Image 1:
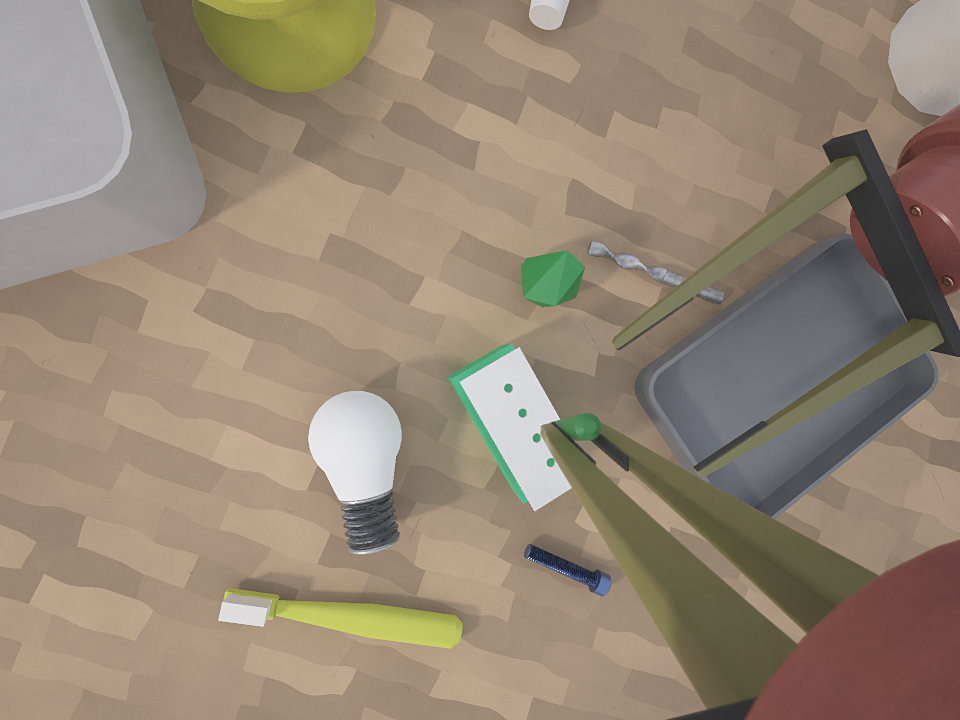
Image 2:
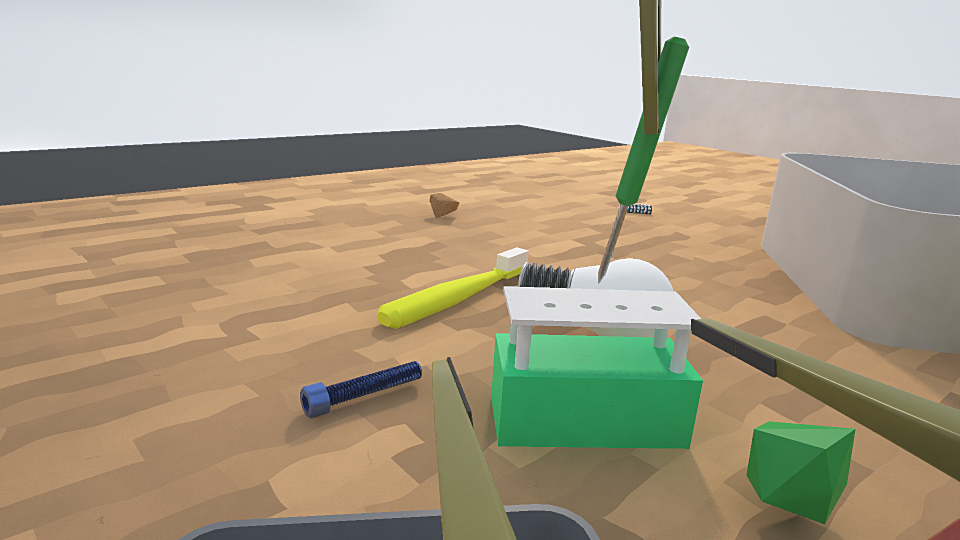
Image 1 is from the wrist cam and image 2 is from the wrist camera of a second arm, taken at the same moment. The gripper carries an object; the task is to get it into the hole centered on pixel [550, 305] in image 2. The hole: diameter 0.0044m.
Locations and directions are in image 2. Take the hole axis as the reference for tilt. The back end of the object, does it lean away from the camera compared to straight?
Yes

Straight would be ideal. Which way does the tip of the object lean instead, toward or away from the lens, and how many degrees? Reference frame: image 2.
Toward the lens, 2°

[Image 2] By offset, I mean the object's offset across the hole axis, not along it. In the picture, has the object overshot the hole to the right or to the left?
It has overshot to the right.

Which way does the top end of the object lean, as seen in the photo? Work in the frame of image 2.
Right

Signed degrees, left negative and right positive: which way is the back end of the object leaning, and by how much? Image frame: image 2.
+10°

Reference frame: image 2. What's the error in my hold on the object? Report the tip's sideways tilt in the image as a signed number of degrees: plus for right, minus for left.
-10°
